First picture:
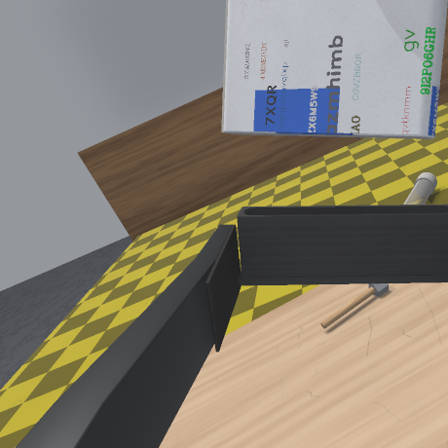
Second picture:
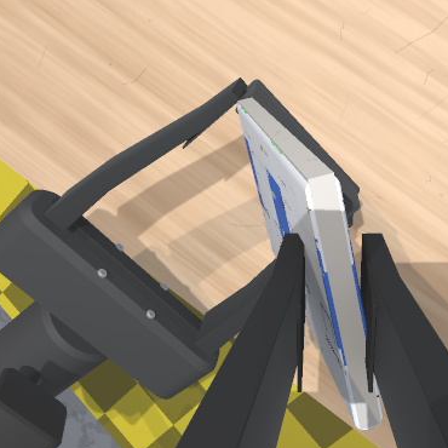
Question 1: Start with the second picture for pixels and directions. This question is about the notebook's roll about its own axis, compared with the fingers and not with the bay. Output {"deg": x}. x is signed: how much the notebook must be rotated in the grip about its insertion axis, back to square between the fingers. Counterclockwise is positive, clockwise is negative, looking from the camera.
{"deg": -11}
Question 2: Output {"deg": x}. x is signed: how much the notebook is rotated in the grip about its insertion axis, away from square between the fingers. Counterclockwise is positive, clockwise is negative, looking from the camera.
{"deg": 11}
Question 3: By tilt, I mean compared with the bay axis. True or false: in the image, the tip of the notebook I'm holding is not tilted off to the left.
False
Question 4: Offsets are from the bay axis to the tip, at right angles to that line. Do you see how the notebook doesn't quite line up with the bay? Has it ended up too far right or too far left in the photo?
It's ended up too far left.
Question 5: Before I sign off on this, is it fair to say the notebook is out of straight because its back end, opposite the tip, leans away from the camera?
No
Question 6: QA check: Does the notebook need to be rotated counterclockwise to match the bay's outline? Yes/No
Yes
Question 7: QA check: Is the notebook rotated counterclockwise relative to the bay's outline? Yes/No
No
